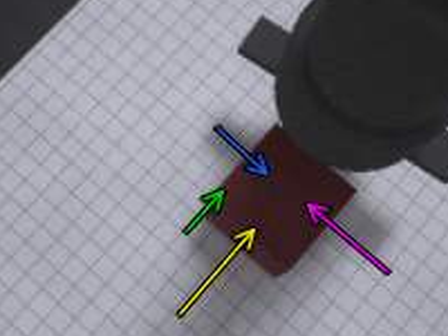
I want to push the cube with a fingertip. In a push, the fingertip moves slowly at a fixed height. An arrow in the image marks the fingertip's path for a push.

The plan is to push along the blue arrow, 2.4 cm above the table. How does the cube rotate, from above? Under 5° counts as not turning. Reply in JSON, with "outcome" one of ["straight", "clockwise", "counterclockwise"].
{"outcome": "clockwise"}
